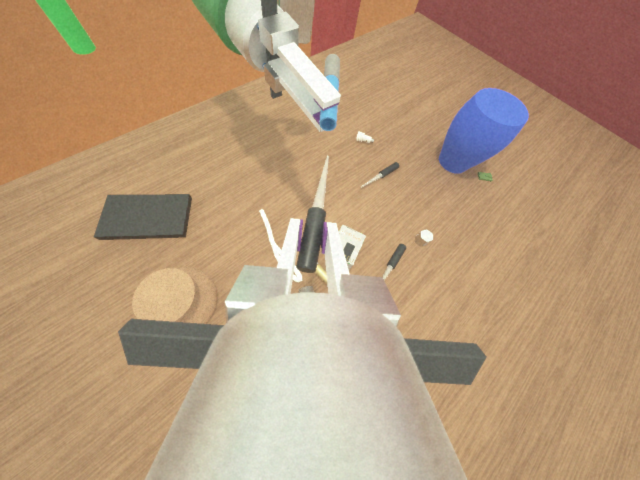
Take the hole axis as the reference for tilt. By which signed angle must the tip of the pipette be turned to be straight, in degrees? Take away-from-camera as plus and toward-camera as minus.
-2°

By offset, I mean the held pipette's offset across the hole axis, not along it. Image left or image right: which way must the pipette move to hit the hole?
Image left

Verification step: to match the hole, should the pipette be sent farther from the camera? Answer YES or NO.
YES

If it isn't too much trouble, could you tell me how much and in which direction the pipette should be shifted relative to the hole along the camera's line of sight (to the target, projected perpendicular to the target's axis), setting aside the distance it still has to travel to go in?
4.0 mm away from the camera

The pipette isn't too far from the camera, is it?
No, it isn't.

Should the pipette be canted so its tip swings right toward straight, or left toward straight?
Left
